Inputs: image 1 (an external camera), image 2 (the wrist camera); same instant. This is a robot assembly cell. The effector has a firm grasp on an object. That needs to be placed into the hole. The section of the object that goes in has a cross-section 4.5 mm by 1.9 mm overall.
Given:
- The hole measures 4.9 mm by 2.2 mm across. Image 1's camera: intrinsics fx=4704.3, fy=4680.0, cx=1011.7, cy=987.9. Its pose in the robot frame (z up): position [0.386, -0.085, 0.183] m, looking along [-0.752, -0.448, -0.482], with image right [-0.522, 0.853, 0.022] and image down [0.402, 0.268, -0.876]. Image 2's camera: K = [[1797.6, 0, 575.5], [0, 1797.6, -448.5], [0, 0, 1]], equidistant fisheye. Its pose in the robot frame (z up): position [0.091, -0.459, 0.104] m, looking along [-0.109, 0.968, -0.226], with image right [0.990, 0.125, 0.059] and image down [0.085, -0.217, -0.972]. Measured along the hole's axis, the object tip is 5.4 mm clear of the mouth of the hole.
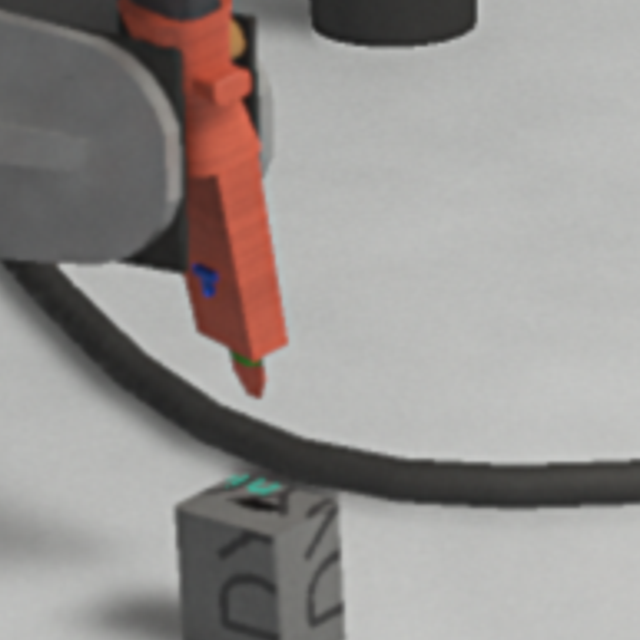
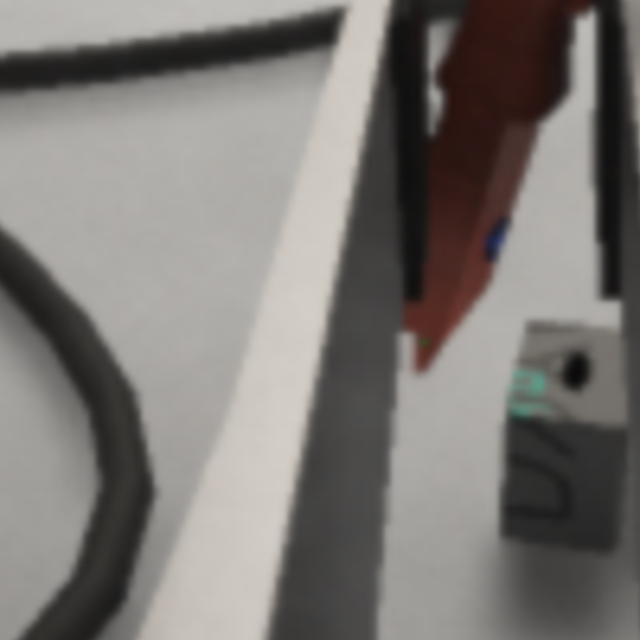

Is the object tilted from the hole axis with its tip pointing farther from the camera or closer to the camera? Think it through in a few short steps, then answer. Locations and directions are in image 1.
If it were straight, the object would be seen about 68° from end-on
It's seen about 60° from end-on
Its upper end leans 68 - 60 = 8° closer to the camera, so its tip points farther from the camera
Final answer: Farther

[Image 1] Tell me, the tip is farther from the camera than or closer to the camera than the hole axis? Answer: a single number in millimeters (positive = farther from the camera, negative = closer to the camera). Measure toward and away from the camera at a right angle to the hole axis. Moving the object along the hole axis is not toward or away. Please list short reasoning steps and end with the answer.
Image 1: tip at [253, 394], hole at [256, 504]
Image 2: tip at [422, 366], hole at [577, 370]
Let g be the gap along the axis, d the offset away from image 1's camera, and s the offset to the right in image 1
s ≈ 0.4 mm
In image 1 it looks 10.3 mm out along the axis: 0.92 g + 0.39 d = 10.3
In image 2 it looks -11.1 mm across the axis (right is positive): -0.81 d - 0.59 s = -11.1
Solving: g = 5.5 mm, d = 13.4 mm
Final answer: 13.4

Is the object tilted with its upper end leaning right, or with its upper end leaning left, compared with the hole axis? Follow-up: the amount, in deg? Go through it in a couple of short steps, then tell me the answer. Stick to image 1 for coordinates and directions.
Tip at [253, 394]
30 mm back along its center line: [195, 105]
If it were straight, that would be at [235, 83]
The difference has a component of 40.3 px left
At about 11.31 px/mm, that's 40.3 / 11.31 = 3.6 mm
Its upper end leans asin(3.6 / 30) = 7° that way, so its tip points right
Final answer: 7° left
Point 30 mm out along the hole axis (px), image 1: [237, 190]
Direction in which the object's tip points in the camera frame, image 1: [0.07, 0.78, 0.62]
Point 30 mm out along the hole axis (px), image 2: [602, 39]
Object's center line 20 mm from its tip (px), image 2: [483, 149]
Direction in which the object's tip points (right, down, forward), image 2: [-0.25, 0.94, 0.24]
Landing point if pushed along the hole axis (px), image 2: [421, 421]
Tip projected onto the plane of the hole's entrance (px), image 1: [257, 448]

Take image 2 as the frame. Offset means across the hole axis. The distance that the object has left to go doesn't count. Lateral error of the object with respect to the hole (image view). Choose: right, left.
Left
